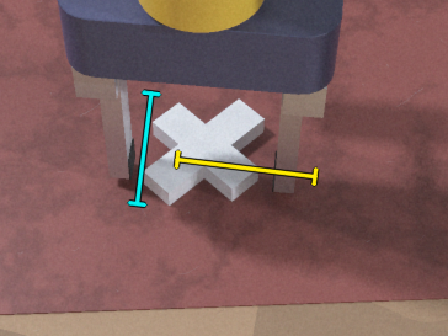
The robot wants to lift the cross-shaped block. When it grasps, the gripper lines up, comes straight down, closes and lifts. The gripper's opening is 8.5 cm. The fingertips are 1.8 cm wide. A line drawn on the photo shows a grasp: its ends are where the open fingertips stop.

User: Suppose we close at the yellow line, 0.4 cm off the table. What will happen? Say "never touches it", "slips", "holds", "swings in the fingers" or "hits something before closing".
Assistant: hits something before closing
